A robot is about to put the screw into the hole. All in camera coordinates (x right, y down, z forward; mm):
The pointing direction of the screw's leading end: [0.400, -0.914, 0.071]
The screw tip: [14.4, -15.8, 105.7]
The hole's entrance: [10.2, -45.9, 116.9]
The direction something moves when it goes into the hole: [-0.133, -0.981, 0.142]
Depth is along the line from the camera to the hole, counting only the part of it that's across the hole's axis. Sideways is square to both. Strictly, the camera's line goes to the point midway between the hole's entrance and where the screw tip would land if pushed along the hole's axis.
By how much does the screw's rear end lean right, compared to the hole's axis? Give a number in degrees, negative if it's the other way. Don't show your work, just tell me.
-31
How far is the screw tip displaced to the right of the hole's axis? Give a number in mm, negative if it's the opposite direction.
1.1
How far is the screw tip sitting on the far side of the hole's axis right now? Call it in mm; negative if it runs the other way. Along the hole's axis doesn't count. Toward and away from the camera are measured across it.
-6.6
